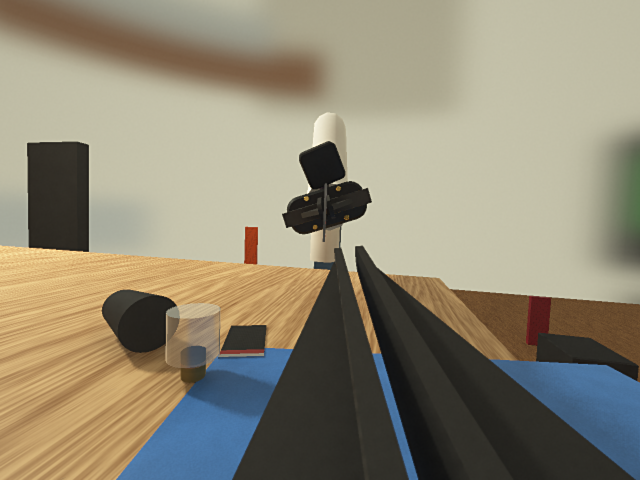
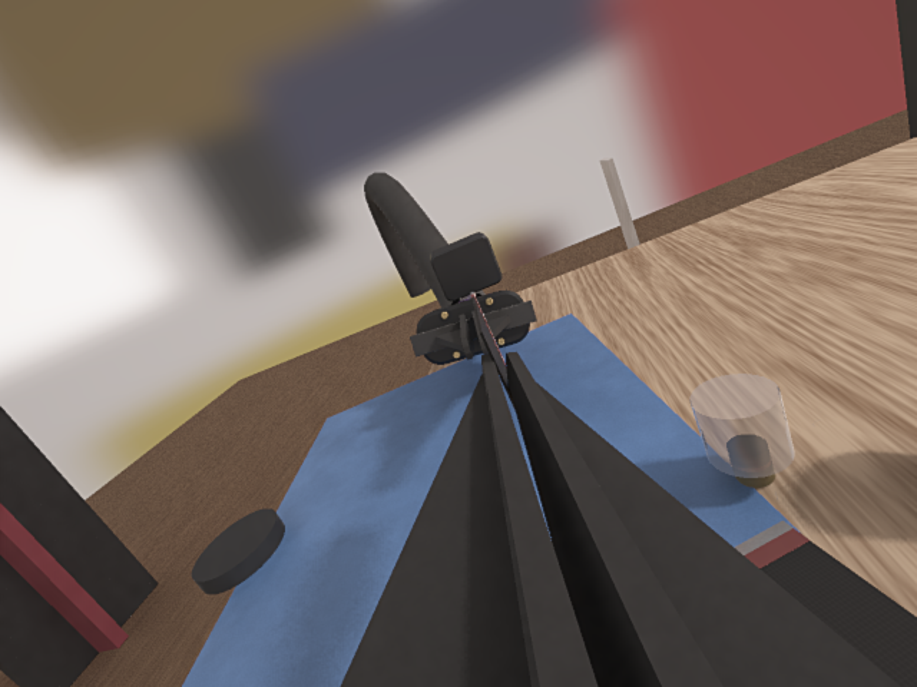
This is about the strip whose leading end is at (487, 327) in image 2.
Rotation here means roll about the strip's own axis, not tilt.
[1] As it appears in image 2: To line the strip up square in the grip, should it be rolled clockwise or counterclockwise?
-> Clockwise
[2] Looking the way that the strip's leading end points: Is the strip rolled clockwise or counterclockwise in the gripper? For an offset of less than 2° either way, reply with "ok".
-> Counterclockwise
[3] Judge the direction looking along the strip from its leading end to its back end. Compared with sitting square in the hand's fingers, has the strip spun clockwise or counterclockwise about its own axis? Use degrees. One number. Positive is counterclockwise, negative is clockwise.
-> -19
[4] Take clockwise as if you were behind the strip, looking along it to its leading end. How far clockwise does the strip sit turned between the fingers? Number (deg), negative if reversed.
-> -19
